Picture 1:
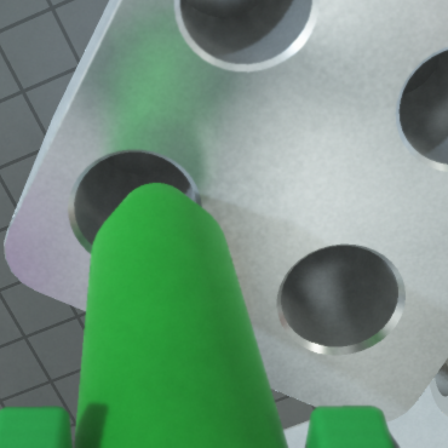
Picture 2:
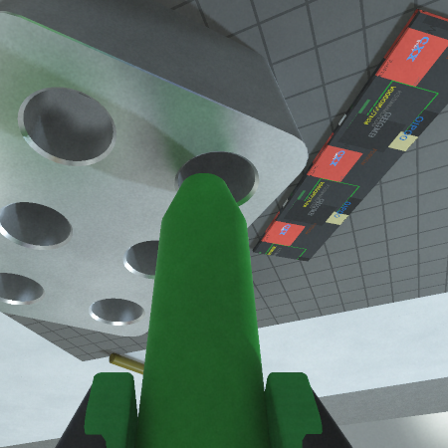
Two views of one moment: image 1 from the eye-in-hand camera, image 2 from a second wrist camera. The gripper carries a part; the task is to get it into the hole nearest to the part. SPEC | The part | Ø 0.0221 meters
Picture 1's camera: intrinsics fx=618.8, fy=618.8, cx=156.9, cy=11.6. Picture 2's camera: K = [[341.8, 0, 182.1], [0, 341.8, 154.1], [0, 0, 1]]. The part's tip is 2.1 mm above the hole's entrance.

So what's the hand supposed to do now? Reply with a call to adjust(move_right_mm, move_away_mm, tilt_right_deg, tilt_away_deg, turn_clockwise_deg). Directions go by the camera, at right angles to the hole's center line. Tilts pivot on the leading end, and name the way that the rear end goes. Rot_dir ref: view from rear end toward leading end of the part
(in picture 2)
adjust(3.8, 0.4, 3, -2, 0)
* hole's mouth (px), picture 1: x=134, y=210
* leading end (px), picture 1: x=155, y=216
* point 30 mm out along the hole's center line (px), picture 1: x=127, y=331
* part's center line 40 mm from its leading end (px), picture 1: x=173, y=392
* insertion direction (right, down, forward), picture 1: [0.00, -0.23, 0.97]
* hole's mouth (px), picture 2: x=216, y=184
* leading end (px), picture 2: x=203, y=189
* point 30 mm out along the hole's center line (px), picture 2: x=227, y=278
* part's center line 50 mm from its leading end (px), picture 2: x=202, y=397
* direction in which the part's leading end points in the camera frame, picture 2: [0.05, -0.67, 0.74]
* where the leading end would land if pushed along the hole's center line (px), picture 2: x=203, y=184
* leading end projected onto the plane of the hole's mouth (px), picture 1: x=155, y=210
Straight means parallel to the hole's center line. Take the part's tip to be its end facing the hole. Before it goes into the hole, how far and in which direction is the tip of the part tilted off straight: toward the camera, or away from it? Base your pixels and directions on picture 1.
2.8° away from the camera
